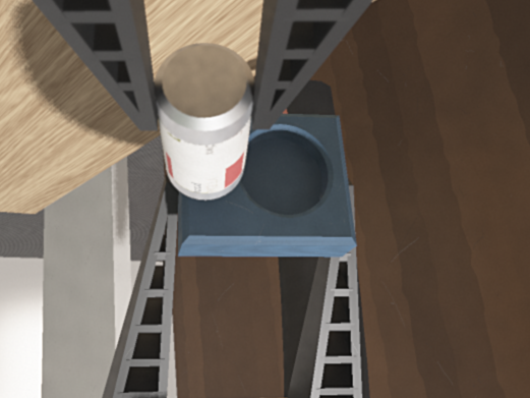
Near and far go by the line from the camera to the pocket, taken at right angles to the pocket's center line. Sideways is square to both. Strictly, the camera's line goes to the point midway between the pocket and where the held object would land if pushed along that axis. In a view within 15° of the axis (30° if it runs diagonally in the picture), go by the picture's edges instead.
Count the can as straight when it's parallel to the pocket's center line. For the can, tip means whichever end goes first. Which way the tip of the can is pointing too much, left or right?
It points too much to the right.
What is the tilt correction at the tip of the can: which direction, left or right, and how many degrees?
Left, 7°
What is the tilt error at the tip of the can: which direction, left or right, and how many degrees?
Right, 7°
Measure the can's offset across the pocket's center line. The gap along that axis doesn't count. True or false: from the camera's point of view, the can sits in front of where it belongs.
True
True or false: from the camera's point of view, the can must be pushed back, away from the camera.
True
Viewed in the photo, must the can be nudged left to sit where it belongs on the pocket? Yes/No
No
